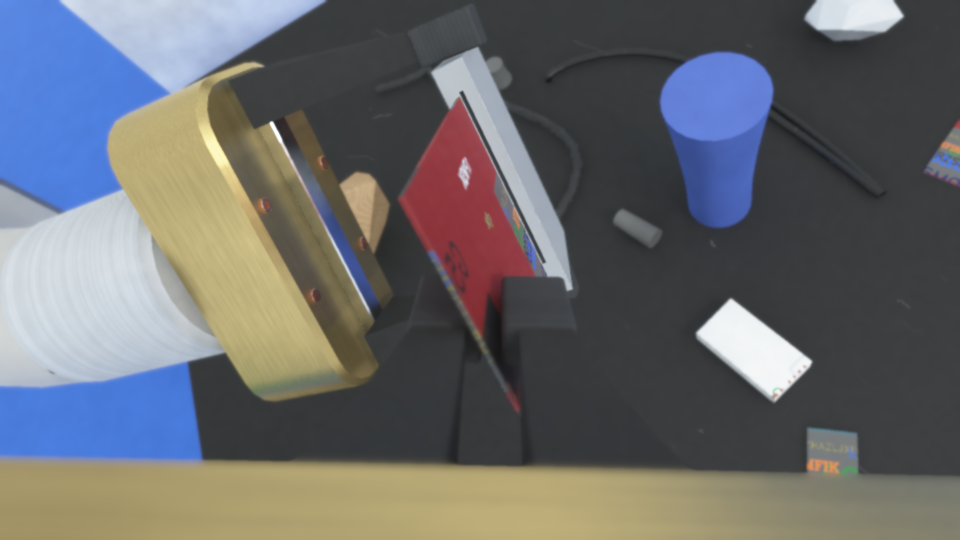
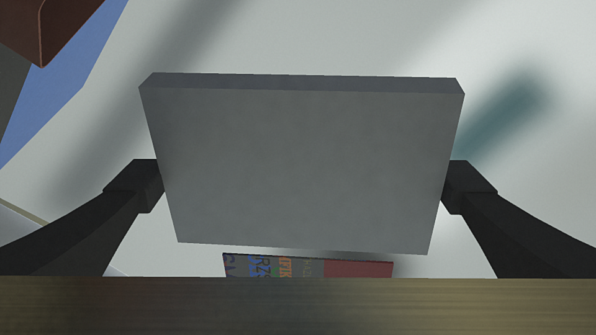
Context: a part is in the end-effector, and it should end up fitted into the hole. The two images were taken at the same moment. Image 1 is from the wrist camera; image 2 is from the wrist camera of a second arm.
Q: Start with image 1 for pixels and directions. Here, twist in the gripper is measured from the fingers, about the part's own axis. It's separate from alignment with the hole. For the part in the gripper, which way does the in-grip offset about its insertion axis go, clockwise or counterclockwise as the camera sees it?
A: counterclockwise
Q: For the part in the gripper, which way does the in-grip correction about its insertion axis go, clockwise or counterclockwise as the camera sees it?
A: clockwise
